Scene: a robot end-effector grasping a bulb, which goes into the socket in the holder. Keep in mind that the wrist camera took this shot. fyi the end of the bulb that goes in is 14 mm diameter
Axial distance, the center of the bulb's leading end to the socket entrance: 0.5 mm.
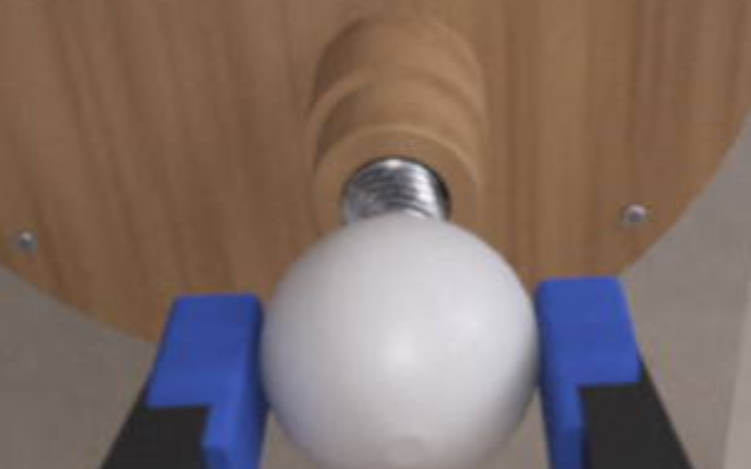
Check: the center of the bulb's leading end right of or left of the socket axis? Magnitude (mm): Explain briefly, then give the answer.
Leading end at (393, 202), socket at (396, 205)
Gap along the axis ≈ 0.5 mm
Pushed straight in, it lands at (393, 200)
Its miss has a component of 2.9 px left
Scale that way ≈ 7.48 px/mm
Offset = 2.9 / 7.48 = 0.4 mm
Answer: left, 0.4 mm

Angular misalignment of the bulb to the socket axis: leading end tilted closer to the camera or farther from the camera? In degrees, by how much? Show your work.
Leading end at (393, 202)
30 mm back along its center line: (401, 342)
If it were straight, that would be at (388, 335)
The difference has a component of 6.9 px farther from the camera
At about 7.12 px/mm, that's 6.9 / 7.12 = 1.0 mm
Its tail end leans asin(1.0 / 30) = 2° that way, so its leading end points closer to the camera
Answer: closer, 2°

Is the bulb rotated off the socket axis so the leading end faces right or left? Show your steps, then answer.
Leading end at (393, 202)
30 mm back along its center line: (401, 342)
If it were straight, that would be at (388, 335)
The difference has a component of 13.0 px right
At about 8.95 px/mm, that's 13.0 / 8.95 = 1.5 mm
Its tail end leans asin(1.5 / 30) = 3° that way, so its leading end points left
Answer: left

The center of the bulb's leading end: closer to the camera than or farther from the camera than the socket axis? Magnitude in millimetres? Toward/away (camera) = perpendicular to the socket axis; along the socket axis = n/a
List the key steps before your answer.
Leading end at (393, 202), socket at (396, 205)
Gap along the axis ≈ 0.5 mm
Pushed straight in, it lands at (393, 200)
Its miss has a component of 4.9 px closer to the camera
Scale that way ≈ 6.49 px/mm
Offset = 4.9 / 6.49 = 0.8 mm
Answer: closer, 0.8 mm
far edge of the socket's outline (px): (394, 252)
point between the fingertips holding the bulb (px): (402, 330)
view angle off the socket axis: 30°
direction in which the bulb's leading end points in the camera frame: [-0.12, -0.62, 0.78]
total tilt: 3°
